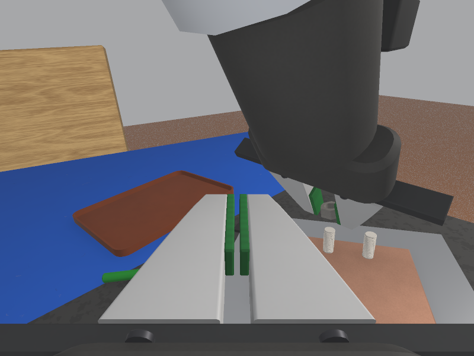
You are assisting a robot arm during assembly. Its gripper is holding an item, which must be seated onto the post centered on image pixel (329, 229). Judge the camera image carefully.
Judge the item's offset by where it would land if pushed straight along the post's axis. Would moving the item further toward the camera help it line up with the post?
No

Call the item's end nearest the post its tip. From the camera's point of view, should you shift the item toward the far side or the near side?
The far side

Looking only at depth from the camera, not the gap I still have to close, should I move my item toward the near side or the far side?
Toward the far side.

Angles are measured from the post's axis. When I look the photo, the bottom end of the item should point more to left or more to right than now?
left

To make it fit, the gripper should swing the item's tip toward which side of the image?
Left
